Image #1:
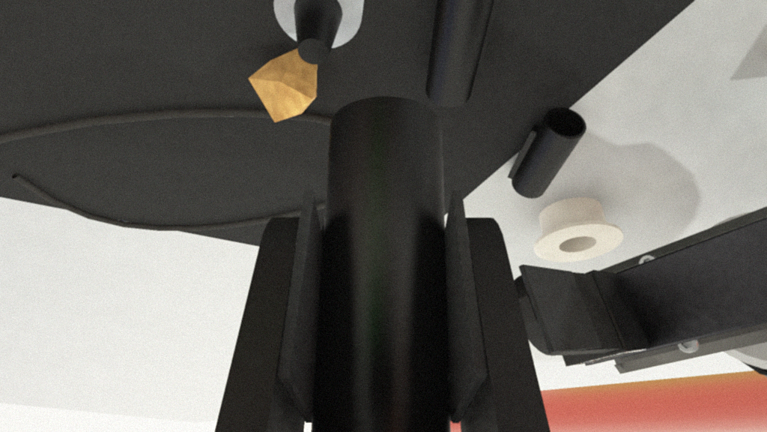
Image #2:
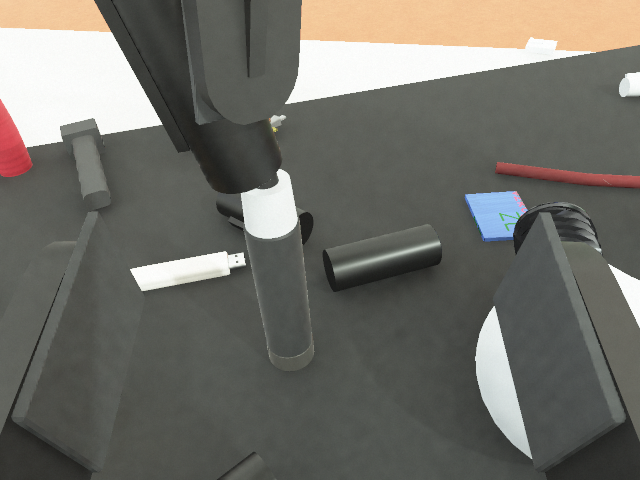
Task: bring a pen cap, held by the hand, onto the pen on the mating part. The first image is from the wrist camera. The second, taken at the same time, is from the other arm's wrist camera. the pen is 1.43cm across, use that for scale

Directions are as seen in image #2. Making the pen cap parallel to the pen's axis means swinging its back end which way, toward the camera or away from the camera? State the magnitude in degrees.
5 degrees away
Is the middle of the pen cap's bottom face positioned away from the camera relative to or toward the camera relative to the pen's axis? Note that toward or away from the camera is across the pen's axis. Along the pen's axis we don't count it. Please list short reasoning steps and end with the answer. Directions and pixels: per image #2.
Image #2: leading end at [244, 167], pen at [260, 151]
Image #1: leading end at [386, 127], pen at [313, 52]
Let g be the gap along the axis, d the offset away from image #2's camera, and s the offset to the right in image #2
s ≈ -4.0 mm
In image #2 it looks -3.0 mm out along the axis: 0.87 g + 0.5 d + 0.01 s = -3.0
In image #1 it looks 12.1 mm across the axis (right is positive): -0.96 d + 0.27 s = 12.1
Solving: g = 4.5 mm, d = -13.7 mm
So: toward
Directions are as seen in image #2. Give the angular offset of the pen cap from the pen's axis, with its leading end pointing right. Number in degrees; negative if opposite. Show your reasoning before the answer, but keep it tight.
Leading end at [244, 167]
30 mm back along its center line: [185, 33]
If it were straight, that would be at [217, 21]
The difference has a component of 33.3 px left
At about 5.88 px/mm, that's 33.3 / 5.88 = 5.7 mm
Its back end leans asin(5.7 / 30) = 11° that way, so its leading end points right
So: +11
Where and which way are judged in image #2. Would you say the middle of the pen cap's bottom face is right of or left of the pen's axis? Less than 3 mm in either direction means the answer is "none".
left
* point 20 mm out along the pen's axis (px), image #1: [299, 169]
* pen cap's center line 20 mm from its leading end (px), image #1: [383, 255]
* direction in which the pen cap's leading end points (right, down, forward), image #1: [0.02, -0.95, 0.32]
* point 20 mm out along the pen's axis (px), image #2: [247, 70]
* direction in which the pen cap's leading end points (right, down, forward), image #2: [0.23, 0.65, 0.72]
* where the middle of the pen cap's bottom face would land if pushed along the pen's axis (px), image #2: [248, 184]
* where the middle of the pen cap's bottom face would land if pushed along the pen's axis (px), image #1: [386, 105]
